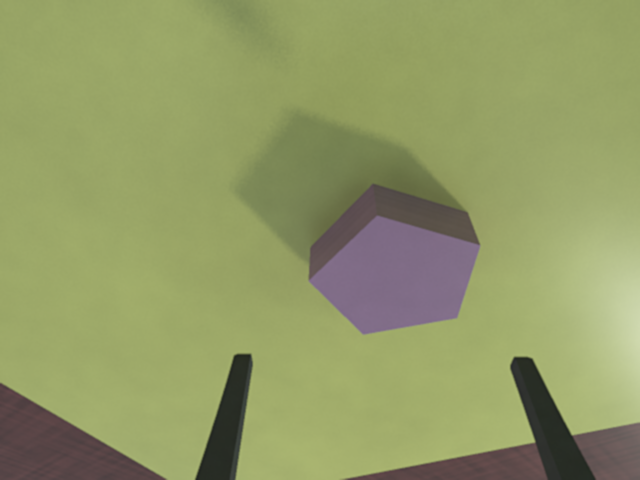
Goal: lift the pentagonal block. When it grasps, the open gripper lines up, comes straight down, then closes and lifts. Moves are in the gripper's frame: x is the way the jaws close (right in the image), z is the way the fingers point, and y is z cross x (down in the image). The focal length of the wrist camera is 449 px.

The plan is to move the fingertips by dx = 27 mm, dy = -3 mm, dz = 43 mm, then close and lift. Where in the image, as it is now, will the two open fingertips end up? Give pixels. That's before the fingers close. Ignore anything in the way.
[345, 248] and [554, 249]

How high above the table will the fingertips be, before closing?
4 mm

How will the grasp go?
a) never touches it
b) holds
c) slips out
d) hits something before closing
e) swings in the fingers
d

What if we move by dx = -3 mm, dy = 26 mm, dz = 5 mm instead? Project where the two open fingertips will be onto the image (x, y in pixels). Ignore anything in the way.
[254, 390] and [477, 393]

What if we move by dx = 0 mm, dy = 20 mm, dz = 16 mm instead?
[265, 352] and [480, 354]

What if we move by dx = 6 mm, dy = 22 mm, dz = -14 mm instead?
[275, 445] and [527, 448]
